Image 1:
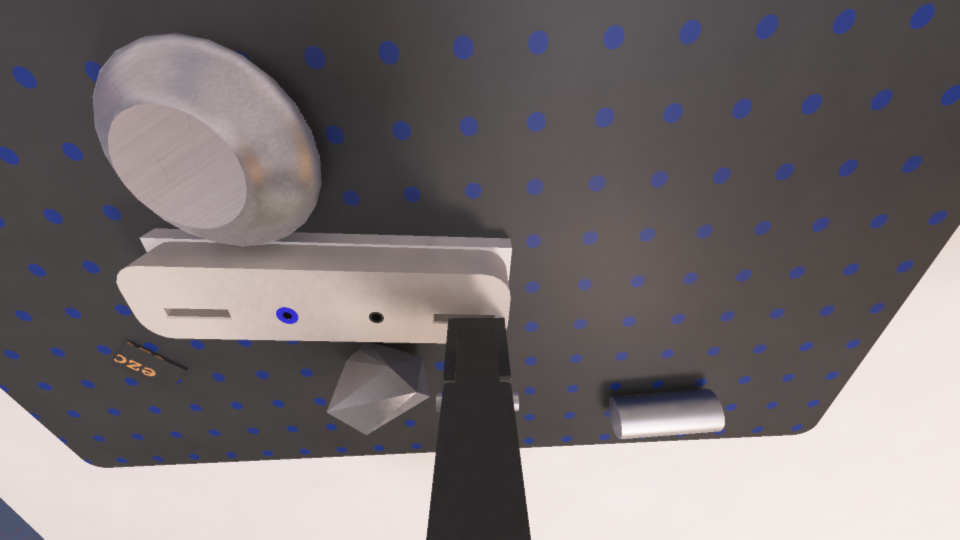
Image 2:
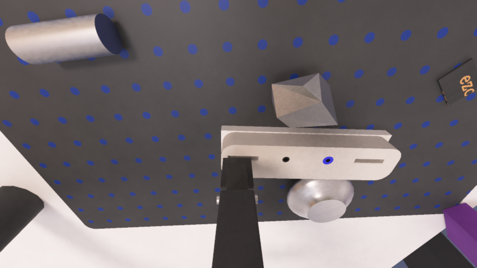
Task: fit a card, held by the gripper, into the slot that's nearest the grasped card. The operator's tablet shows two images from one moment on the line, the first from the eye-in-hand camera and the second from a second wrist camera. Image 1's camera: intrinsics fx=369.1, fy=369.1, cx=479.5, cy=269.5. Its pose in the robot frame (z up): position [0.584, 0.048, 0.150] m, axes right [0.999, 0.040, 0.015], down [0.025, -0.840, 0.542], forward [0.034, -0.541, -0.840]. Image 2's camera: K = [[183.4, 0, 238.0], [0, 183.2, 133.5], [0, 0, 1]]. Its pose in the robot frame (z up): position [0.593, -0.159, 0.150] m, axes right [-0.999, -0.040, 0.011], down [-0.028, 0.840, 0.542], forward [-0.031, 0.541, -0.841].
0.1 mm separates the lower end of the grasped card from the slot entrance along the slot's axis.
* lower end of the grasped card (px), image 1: (476, 319)
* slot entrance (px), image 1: (463, 319)
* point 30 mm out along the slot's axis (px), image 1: (462, 373)
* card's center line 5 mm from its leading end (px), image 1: (476, 327)
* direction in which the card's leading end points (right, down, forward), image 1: [-0.02, -0.54, 0.84]
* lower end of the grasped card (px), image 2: (237, 158)
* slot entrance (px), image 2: (243, 158)
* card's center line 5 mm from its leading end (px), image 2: (237, 162)
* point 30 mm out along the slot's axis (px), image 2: (244, 185)
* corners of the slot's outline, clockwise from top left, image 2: (228, 156), (258, 156), (258, 160), (228, 160)
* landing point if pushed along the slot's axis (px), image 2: (237, 158)
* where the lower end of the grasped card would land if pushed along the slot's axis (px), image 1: (476, 319)
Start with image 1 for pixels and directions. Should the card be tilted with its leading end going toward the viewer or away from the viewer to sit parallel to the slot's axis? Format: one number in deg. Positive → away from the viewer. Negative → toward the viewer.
0
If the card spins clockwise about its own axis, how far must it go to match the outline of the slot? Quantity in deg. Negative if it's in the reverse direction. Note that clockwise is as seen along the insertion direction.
2
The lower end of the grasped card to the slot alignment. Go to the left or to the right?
left
